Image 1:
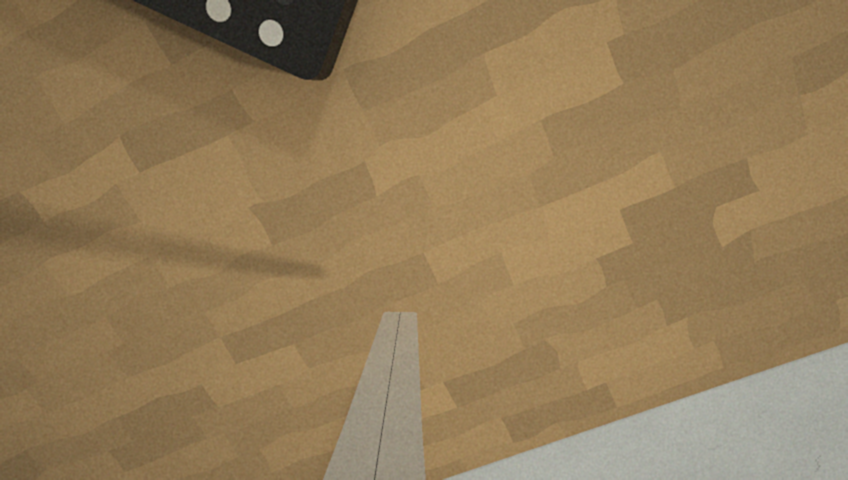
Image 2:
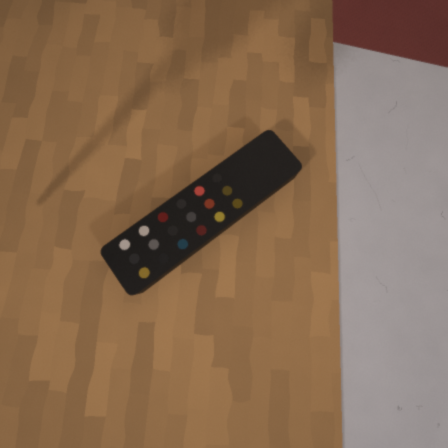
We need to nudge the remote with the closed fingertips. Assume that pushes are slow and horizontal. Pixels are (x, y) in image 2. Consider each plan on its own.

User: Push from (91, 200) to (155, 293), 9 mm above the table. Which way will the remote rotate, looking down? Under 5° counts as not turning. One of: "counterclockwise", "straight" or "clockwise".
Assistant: counterclockwise

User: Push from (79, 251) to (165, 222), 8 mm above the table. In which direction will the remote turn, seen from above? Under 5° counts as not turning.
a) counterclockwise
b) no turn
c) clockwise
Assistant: a

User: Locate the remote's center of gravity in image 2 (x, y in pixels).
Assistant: (205, 209)

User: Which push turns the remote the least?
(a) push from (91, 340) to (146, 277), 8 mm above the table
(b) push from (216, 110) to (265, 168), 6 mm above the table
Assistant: (a)

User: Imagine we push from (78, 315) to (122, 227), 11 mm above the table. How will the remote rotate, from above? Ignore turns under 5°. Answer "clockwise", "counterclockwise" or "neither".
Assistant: clockwise

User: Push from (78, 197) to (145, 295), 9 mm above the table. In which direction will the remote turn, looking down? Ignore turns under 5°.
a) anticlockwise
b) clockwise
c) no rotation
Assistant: a
